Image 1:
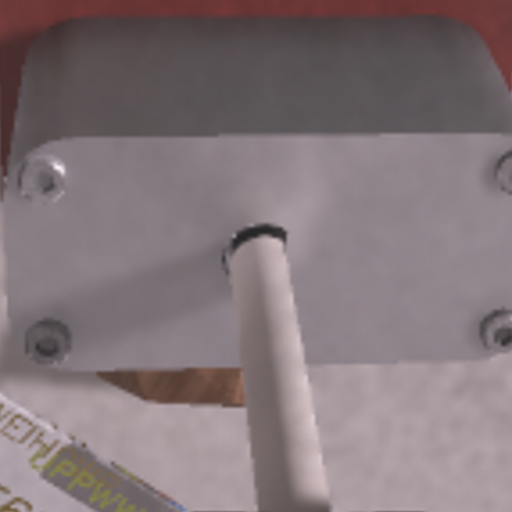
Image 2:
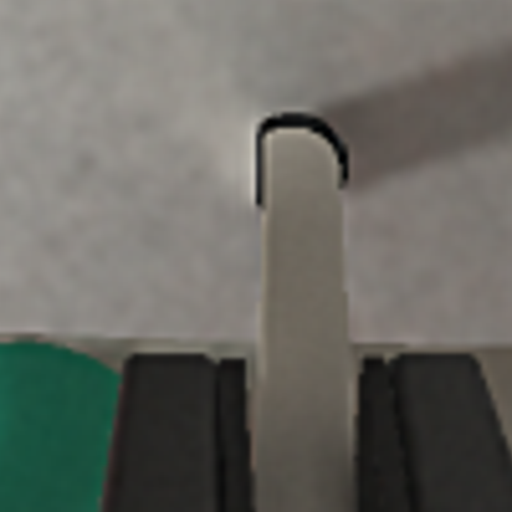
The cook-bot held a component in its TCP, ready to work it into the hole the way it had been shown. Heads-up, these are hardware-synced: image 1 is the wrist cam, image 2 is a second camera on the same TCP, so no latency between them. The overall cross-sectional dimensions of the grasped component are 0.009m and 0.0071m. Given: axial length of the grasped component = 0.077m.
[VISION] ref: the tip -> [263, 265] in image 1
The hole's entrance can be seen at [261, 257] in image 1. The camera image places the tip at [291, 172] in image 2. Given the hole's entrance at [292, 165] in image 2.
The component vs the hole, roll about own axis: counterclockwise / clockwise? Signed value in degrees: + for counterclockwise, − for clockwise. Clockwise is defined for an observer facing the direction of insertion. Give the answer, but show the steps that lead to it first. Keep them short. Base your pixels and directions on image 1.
Across its tip, its midline runs from [237, 266] to [289, 265]
Matched to the hole, that would run from [237, 266] to [289, 265]
So it's rolled about 0°
Final answer: 0
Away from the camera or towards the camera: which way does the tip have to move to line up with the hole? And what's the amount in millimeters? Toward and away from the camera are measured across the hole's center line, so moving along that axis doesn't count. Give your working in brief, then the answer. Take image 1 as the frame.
Image 1: tip at [263, 265], hole at [261, 257]
Image 2: tip at [291, 172], hole at [292, 165]
Let g be the gap along the axis, d the offset away from image 1's camera, and s the offset to the right in image 1
s ≈ 0.1 mm
In image 1 it looks 1.1 mm out along the axis: 0.53 g + 0.85 d = 1.1
In image 2 it looks 0.6 mm out along the axis: 0.37 g - 0.92 d + 0.11 s = 0.6
Solving: g = 1.9 mm, d = 0.1 mm
Final answer: Towards, 0.1 mm
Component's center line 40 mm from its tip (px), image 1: [293, 462]
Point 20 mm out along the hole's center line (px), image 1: [274, 344]
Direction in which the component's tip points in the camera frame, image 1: [-0.09, -0.39, 0.91]
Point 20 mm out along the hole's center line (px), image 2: [293, 250]
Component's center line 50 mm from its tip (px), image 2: [291, 421]
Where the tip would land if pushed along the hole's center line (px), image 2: [291, 164]
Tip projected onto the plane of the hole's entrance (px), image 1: [262, 258]
